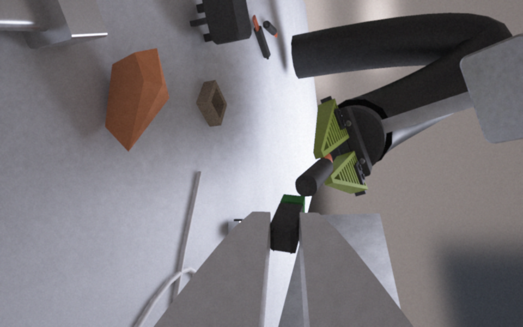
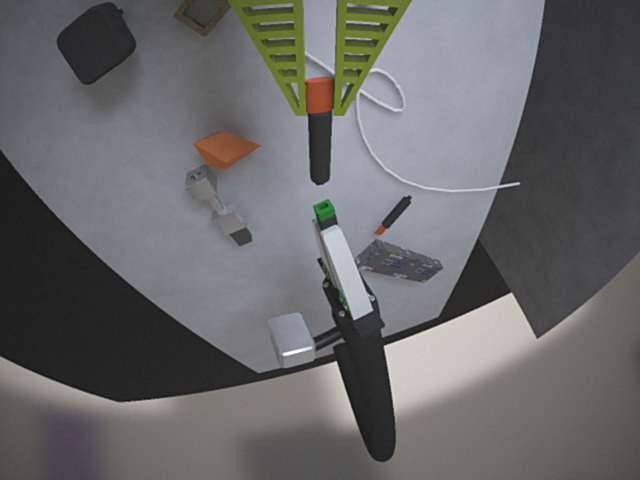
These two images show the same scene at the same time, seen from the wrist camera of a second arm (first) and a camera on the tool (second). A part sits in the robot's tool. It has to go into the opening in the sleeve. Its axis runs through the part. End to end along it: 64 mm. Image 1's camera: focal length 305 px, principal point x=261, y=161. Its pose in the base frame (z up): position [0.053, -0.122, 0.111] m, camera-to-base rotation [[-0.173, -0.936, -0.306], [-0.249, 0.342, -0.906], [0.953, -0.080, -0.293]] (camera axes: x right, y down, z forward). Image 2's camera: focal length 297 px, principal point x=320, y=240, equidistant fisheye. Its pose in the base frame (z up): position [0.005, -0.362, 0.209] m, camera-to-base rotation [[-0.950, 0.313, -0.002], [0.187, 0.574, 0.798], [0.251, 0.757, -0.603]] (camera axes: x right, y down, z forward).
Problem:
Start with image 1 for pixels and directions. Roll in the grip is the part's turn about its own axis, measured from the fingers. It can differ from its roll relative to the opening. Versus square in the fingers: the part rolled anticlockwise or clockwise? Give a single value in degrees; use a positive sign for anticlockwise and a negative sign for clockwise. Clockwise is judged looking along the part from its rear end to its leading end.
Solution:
14
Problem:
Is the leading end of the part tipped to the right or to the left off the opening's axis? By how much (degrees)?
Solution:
9 deg left
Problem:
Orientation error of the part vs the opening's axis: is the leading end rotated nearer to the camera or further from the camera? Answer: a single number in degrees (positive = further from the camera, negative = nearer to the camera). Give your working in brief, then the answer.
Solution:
Leading end at x=303, y=188
50 mm back along its center line: x=324, y=166
If it were straight, that would be at x=314, y=154
The difference has a component of 7.8 px further from the camera
At about 1.54 px/mm, that's 7.8 / 1.54 = 5.1 mm
Its rear end leans asin(5.1 / 50) = 6° that way, so its leading end points nearer to the camera
So: -6
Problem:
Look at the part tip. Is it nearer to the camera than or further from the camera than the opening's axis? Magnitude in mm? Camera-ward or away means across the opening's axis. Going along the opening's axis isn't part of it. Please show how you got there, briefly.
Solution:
Image 1: leading end at x=303, y=188, opening at x=294, y=206
Image 2: leading end at x=319, y=182, opening at x=323, y=206
Let g be the gap along the axis, d the offset away from image 1's camera, and s the offset to the right in image 1
s ≈ 1.2 mm
In image 1 it looks 9.2 mm out along the axis: 0.5 g - 0.86 d + 0.01 s = 9.2
In image 2 it looks 13.1 mm out along the axis: 0.67 g + 0.35 d - 0.65 s = 13.1
Solving: g = 20.2 mm, d = 1.0 mm
So: 1.0 mm further
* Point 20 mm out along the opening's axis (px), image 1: x=301, y=186
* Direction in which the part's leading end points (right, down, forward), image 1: [-0.39, 0.19, -0.90]
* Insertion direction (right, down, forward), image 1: [-0.26, 0.34, -0.90]
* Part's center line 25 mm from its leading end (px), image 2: x=319, y=149
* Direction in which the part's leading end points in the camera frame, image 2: [0.00, 0.52, 0.85]
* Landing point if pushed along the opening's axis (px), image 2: x=326, y=206
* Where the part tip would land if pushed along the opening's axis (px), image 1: x=296, y=210
